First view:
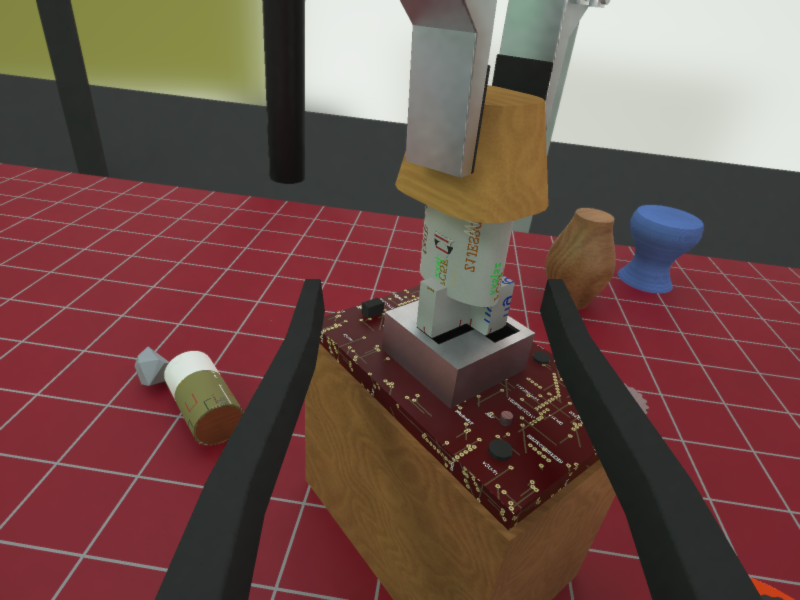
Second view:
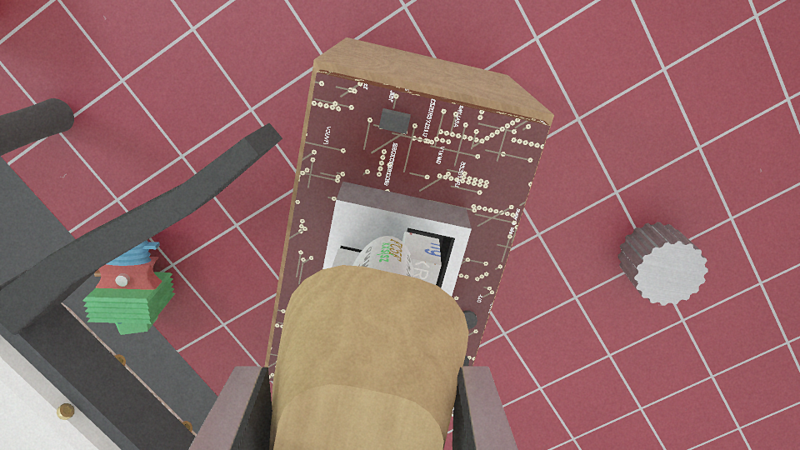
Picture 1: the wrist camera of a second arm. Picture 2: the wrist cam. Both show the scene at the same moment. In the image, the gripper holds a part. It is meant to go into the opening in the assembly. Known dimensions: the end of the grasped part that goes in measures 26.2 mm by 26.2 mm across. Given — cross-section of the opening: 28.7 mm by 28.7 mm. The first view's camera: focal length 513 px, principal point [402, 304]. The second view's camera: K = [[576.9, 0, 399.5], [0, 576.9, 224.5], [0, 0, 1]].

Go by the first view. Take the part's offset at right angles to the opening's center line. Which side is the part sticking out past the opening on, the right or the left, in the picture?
left
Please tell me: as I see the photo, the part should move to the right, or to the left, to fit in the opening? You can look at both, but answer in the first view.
To the right
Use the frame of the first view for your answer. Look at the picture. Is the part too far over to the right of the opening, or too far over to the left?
left
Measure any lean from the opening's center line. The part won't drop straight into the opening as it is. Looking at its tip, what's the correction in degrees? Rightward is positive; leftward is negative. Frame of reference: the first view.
-2°
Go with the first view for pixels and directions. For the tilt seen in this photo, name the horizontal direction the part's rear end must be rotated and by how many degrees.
Right, 2°
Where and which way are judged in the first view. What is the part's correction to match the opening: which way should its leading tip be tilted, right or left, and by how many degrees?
Left, 2 degrees
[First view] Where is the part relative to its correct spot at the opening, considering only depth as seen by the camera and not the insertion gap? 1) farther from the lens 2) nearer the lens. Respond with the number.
2
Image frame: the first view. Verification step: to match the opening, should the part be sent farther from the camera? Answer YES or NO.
YES
